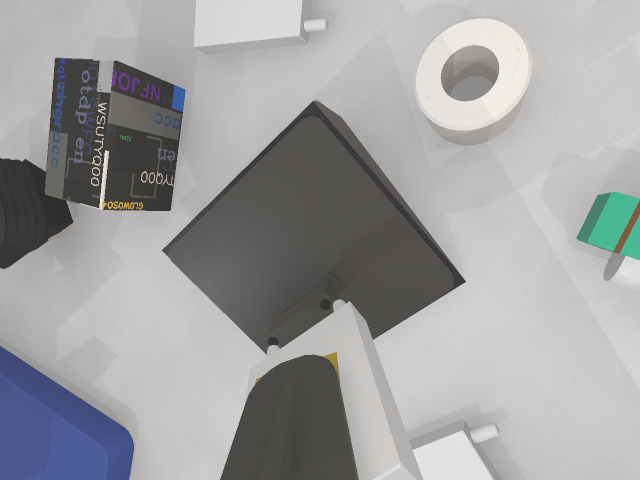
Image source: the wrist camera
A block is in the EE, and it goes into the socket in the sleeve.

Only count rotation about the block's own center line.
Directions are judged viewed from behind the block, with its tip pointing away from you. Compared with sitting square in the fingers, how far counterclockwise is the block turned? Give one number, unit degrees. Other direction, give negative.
15.0
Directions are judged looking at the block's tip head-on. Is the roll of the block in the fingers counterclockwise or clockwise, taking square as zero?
Clockwise
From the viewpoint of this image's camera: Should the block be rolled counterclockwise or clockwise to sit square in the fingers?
Clockwise
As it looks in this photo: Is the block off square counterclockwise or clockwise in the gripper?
Counterclockwise
